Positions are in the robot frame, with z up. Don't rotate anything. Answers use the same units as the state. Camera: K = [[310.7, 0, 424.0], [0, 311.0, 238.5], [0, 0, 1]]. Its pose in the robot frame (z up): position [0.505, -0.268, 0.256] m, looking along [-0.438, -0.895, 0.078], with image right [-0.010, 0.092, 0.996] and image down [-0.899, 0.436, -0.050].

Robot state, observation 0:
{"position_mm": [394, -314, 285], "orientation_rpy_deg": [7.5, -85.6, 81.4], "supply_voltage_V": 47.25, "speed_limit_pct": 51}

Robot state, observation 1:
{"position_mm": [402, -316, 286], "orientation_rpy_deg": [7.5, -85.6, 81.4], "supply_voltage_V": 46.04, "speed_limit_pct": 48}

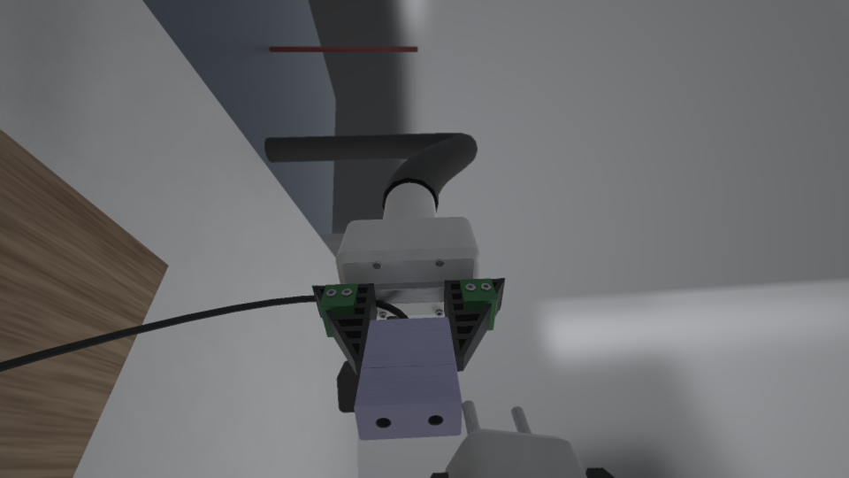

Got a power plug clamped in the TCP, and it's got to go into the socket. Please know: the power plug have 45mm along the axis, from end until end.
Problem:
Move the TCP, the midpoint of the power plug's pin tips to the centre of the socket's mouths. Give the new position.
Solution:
[394, -318, 256]
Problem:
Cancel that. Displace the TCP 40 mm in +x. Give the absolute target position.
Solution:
[442, -316, 286]
